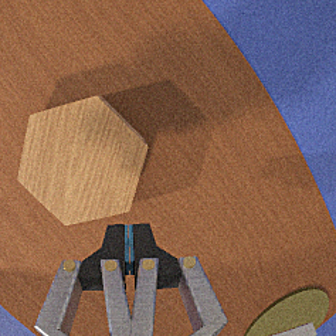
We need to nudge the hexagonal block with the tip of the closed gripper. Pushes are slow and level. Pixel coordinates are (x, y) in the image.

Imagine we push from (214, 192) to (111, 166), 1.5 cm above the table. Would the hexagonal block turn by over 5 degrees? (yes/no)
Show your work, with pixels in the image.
In the image, it goes mostly left.
The center of mass is at (82, 159).
The push's line passes through the center of mass.
Pushing left, through the center of mass, slides it with almost no turn.
Answer: no
